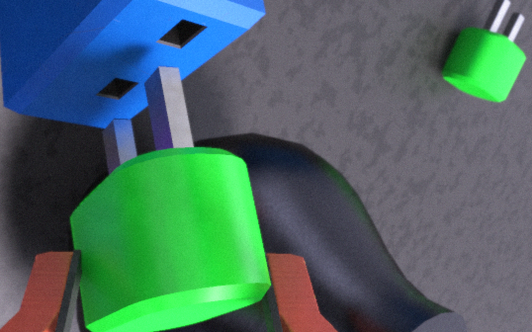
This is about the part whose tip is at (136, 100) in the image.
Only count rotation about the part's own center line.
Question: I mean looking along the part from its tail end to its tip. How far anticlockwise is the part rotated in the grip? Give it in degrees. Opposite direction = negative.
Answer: -26
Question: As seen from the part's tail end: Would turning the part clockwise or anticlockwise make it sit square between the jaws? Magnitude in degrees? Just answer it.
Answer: 26° anticlockwise
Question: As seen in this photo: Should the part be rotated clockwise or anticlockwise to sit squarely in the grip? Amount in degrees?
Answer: 26° anticlockwise
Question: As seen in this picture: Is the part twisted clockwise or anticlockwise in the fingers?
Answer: Clockwise
